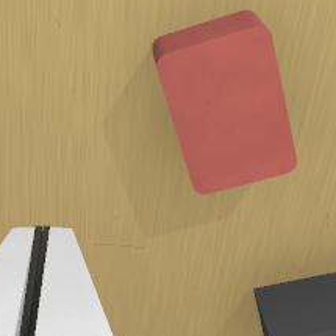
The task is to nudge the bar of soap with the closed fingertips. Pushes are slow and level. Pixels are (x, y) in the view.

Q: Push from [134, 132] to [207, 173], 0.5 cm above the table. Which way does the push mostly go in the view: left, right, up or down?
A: right

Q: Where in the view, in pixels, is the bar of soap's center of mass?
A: [224, 105]

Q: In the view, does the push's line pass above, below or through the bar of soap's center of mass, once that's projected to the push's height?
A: Below it

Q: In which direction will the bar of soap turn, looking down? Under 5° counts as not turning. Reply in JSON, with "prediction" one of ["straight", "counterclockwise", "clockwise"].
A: {"prediction": "counterclockwise"}
